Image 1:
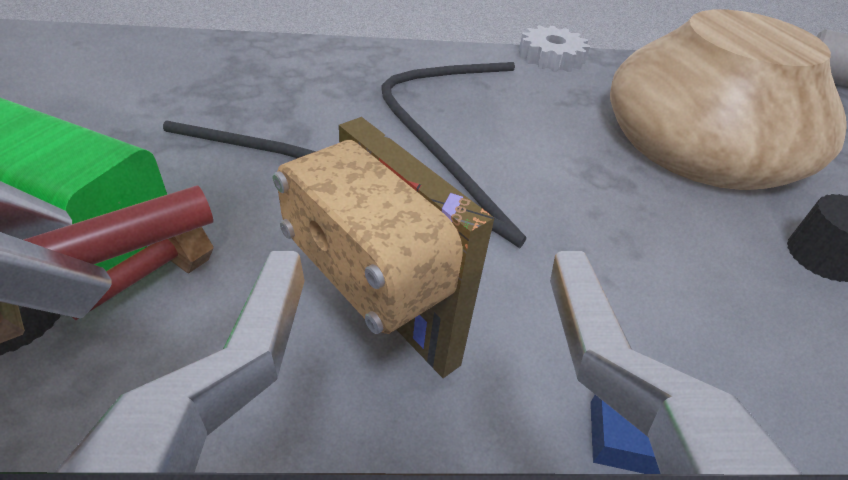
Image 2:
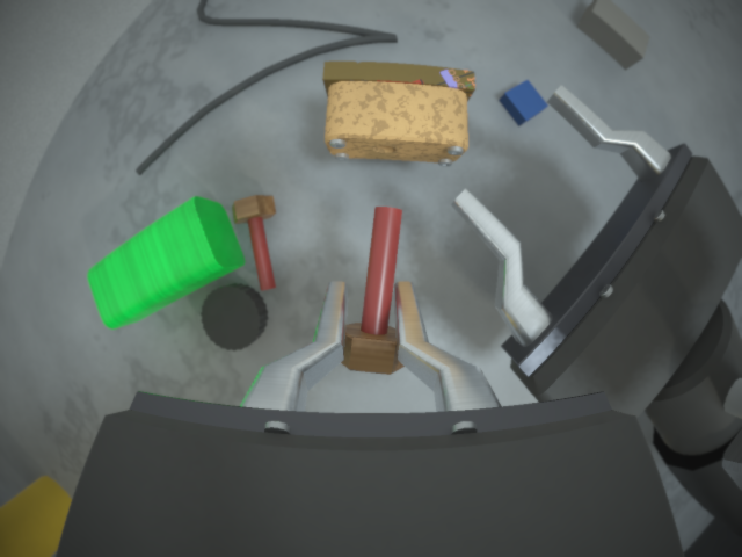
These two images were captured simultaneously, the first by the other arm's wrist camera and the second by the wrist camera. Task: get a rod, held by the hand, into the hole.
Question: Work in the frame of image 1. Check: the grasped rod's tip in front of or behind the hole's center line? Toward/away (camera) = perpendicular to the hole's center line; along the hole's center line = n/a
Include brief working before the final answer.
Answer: Image 1: tip at (205, 204), hole at (318, 235)
Image 2: tip at (388, 209), hole at (384, 149)
Let g be the gap along the axis, d the offset away from image 1's camera, and s the offset downward in image 1
s ≈ -17.3 mm
In image 1 it looks 18.2 mm out along the axis: 0.94 g + 0.35 d + 0.02 s = 18.2
In image 2 it looks 2.0 mm across the axis (right is positive): -0.74 d + 0.67 s = 2.0
Solving: g = 26.6 mm, d = -18.4 mm
Answer: In front
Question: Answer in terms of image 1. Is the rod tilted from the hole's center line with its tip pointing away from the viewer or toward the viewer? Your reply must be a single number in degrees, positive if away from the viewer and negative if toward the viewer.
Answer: -3
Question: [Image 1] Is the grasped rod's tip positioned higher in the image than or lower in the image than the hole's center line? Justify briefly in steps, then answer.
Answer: Tip at (205, 204), hole at (318, 235)
Gap along the axis ≈ 26.7 mm
Pushed straight in, it lands at (315, 161)
Its miss has a component of 69.4 px toward the top of the picture
Scale that way ≈ 4.01 px/mm
Offset = 69.4 / 4.01 = 17.3 mm
Answer: Higher
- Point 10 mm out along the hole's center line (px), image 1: (285, 251)
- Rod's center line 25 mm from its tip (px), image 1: (72, 248)
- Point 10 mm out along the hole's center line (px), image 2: (383, 174)
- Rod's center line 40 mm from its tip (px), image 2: (372, 339)
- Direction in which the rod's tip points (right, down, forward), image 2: [0.12, -0.99, -0.06]
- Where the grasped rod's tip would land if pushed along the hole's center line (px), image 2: (391, 126)
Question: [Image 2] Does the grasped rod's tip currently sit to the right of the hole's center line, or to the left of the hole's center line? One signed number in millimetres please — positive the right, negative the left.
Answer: 2.3
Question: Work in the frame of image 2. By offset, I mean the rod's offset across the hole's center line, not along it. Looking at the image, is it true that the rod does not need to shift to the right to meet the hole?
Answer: Yes
